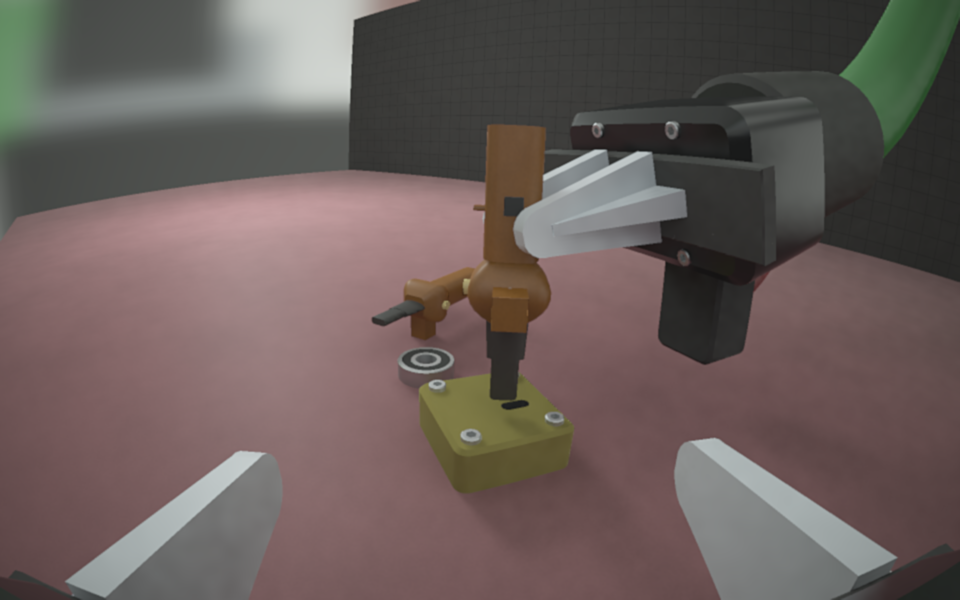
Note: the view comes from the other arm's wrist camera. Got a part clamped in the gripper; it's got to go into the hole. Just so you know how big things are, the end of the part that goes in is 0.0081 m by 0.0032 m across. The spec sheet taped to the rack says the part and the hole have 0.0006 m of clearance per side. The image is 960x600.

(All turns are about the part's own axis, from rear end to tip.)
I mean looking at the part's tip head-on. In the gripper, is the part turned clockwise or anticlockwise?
anticlockwise

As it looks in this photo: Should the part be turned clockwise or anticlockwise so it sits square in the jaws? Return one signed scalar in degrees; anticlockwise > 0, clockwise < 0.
+26

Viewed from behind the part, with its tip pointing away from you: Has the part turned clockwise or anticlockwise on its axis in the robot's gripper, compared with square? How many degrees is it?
26 deg clockwise

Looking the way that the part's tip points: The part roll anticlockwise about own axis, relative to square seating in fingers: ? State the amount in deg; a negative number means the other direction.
-26

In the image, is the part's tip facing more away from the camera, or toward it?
away
